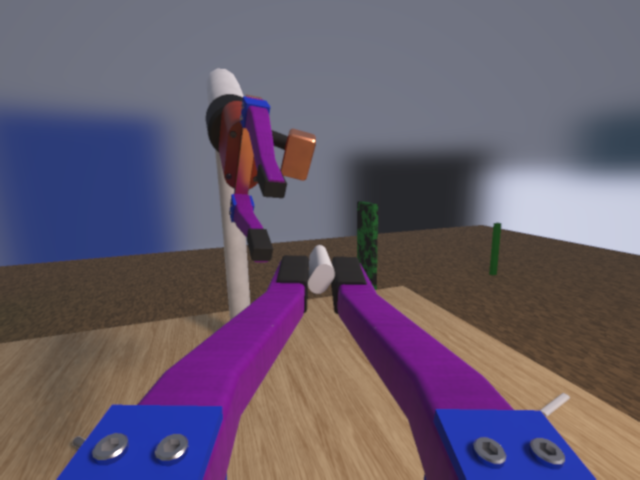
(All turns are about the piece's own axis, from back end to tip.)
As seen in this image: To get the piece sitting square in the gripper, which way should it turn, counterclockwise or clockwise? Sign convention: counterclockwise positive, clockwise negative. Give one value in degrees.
31
